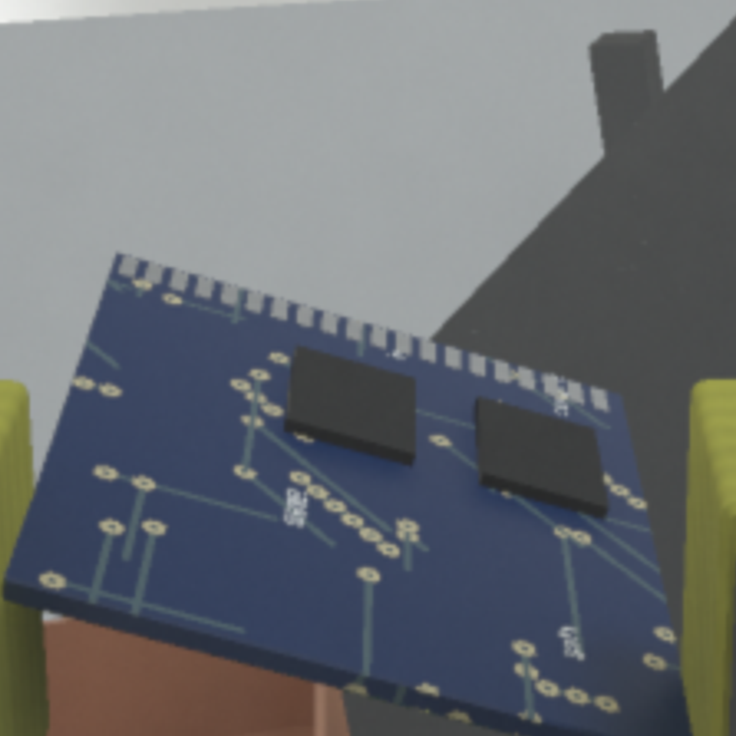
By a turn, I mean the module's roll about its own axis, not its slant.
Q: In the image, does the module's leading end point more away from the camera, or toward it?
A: away
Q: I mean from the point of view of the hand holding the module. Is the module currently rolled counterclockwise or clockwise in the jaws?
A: clockwise
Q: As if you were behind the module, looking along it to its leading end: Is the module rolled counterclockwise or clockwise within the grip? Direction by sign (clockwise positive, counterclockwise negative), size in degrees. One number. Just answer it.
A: 18
